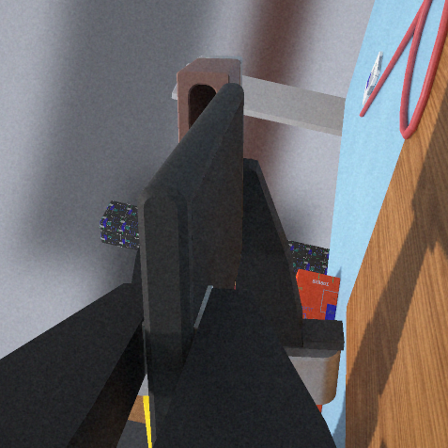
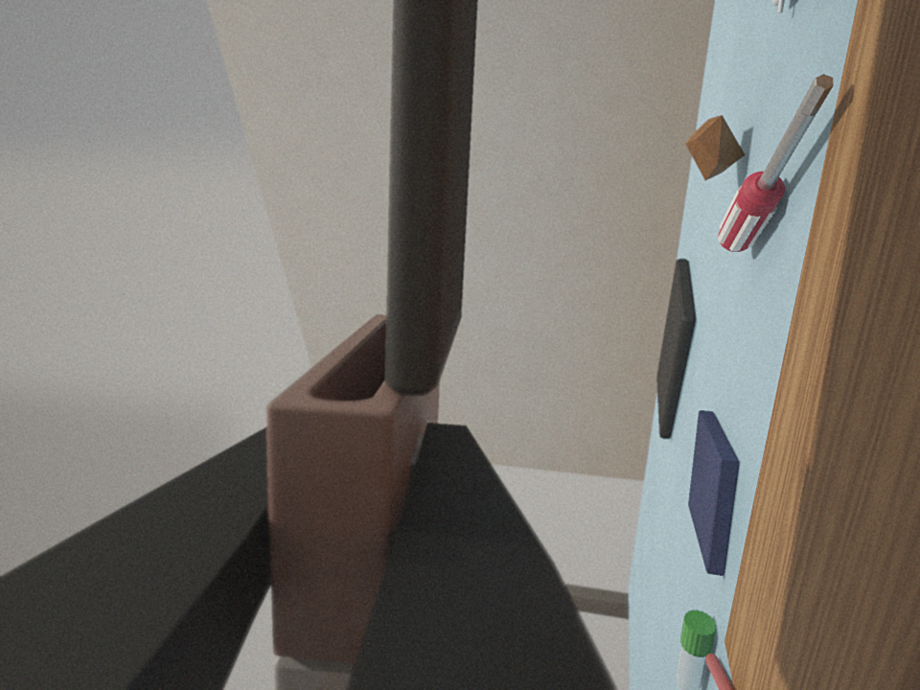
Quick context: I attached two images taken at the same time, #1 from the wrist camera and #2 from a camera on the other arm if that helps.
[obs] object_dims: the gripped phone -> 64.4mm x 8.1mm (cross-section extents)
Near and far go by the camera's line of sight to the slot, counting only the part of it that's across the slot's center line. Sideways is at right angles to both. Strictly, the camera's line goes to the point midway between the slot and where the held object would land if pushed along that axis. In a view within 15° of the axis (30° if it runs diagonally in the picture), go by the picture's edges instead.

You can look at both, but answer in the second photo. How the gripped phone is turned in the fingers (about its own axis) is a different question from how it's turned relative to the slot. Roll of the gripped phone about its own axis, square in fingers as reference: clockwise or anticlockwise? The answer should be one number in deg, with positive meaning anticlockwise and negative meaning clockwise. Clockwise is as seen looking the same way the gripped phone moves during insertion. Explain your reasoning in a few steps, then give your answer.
Across its tip, its midline runs from (419, 347) to (445, 349)
Square in the fingers, that would run from (419, 347) to (445, 349)
So it's rolled about 0°
Answer: 0
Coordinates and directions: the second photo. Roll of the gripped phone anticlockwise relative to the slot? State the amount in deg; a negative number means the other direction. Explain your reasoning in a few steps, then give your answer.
Across its tip, its midline runs from (419, 347) to (445, 349)
Matched to the slot, that would run from (419, 347) to (445, 349)
So it's rolled about 0°
Answer: 0
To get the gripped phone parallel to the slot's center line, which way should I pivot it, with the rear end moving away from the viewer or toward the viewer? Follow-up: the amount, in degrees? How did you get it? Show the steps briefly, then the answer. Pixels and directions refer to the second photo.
If it were straight, the gripped phone would be seen about 77° from end-on
It's seen about 77° from end-on
Its rear end leans 77 - 77 = 0°
Answer: 0 degrees
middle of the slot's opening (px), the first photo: (204, 177)
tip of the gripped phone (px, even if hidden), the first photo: (232, 173)
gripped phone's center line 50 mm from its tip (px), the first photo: (213, 227)
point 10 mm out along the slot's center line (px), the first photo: (199, 186)
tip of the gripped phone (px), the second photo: (432, 348)
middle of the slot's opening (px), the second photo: (380, 348)
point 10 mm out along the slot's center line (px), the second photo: (381, 298)
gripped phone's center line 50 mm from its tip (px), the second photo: (443, 81)
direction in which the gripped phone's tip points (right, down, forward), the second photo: [-0.05, 0.97, 0.23]
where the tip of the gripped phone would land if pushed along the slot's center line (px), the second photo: (432, 349)
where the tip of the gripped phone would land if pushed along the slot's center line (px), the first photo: (232, 173)
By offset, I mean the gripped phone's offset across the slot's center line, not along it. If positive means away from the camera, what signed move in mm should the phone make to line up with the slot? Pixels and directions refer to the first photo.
+5.5 mm
